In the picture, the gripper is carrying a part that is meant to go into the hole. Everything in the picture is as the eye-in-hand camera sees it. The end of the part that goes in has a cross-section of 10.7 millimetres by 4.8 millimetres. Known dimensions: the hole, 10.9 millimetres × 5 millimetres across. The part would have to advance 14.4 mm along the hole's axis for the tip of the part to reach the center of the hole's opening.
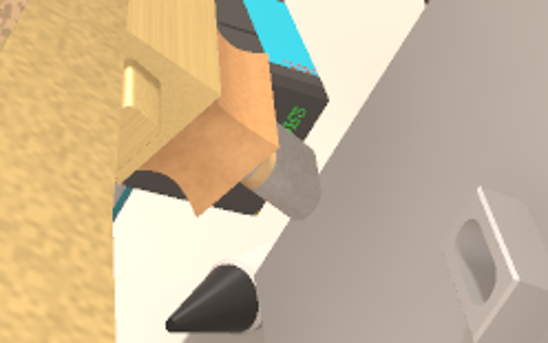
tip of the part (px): (304, 184)
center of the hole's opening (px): (474, 261)
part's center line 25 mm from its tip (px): (141, 64)
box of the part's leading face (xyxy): [288, 150, 320, 220]
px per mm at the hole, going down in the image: 9.8
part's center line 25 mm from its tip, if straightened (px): (104, 113)
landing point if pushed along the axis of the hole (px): (410, 222)
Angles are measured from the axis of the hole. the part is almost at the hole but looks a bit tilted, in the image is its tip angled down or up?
its tip is angled down.
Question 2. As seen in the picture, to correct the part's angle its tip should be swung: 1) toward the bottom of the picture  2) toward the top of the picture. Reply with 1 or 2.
2
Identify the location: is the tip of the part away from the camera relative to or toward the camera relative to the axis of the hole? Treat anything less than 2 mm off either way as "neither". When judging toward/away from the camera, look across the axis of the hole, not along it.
away
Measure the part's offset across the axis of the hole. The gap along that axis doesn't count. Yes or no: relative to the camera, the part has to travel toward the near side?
Yes
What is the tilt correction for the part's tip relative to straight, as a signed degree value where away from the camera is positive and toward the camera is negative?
-8°
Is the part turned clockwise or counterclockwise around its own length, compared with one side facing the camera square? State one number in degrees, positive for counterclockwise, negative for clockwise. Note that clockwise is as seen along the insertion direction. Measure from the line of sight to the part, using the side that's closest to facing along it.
-29
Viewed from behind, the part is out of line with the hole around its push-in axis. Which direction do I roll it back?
Counterclockwise
